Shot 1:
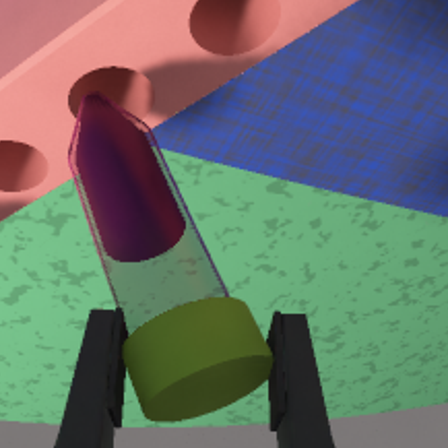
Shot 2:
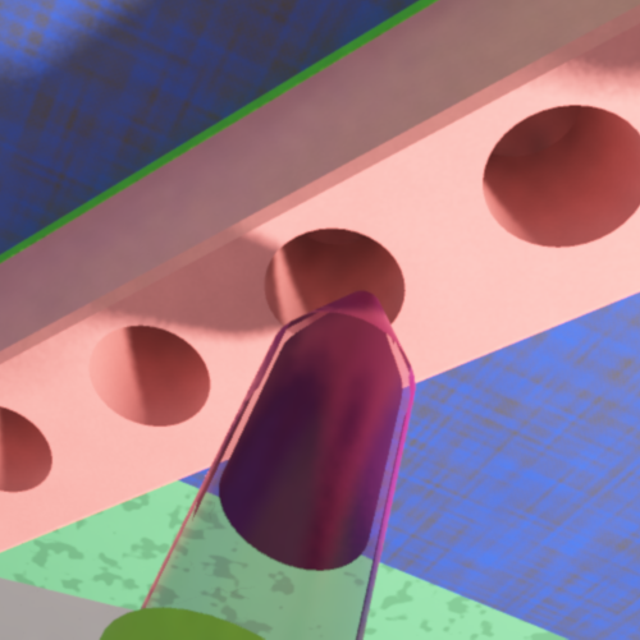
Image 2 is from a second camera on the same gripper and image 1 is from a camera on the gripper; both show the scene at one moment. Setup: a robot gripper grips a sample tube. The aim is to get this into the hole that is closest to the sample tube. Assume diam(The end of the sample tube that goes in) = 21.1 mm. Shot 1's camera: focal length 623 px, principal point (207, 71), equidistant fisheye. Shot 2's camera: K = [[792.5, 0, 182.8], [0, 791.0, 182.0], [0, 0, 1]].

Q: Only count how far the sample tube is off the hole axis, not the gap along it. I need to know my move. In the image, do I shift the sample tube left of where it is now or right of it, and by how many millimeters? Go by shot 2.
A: Left of it, 4.8 mm
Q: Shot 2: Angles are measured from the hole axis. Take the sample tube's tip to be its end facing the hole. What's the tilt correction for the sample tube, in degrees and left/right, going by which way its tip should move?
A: 11° left
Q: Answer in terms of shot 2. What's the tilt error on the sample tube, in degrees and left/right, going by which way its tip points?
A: 11° right
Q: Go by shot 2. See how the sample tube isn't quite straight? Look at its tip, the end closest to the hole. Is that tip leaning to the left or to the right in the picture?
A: Right
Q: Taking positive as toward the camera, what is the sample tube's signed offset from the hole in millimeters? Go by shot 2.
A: -2.3 mm
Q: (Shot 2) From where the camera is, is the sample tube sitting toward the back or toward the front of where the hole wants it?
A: back
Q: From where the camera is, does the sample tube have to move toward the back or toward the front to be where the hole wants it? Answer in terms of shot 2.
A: front
